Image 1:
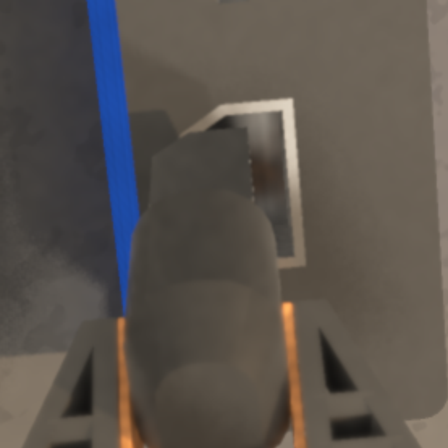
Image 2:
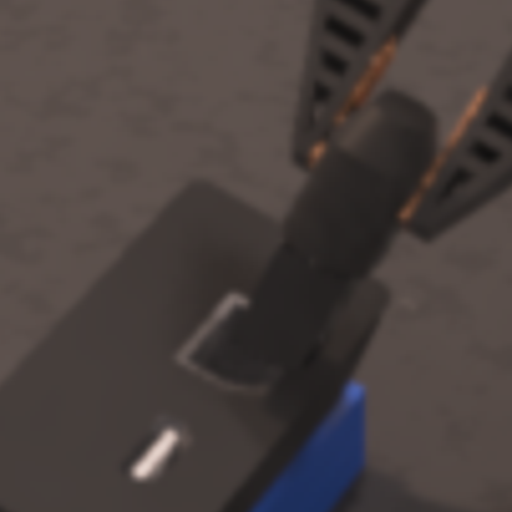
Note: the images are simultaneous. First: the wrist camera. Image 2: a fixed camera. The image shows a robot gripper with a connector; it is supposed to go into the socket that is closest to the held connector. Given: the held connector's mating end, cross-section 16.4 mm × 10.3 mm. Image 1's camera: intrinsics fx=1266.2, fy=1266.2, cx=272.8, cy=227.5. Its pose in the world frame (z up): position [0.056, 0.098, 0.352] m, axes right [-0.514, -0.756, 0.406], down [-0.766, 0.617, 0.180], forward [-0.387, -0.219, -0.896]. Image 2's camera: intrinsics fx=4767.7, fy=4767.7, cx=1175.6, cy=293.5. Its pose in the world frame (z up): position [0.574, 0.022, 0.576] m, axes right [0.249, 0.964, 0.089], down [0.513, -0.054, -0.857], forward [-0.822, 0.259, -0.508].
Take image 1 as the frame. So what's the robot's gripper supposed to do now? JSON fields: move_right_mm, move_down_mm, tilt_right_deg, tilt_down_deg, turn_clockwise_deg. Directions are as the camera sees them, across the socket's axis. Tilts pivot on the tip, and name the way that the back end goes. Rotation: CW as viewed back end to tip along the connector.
{"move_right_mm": 3.9, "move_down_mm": -0.3, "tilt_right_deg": -1, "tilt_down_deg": -16, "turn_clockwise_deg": 0}
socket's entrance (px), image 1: (241, 188)
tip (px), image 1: (206, 199)
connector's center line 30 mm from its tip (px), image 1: (208, 361)
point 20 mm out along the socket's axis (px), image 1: (244, 230)
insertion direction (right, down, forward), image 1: [-0.04, -0.23, 0.97]
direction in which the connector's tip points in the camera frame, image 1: [-0.05, -0.49, 0.87]
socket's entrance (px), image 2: (243, 349)
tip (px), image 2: (277, 344)
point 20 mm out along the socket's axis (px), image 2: (293, 244)
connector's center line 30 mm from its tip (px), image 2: (376, 163)
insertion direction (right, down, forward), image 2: [-0.44, 0.72, 0.53]
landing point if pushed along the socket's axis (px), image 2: (268, 363)
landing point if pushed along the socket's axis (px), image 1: (206, 191)
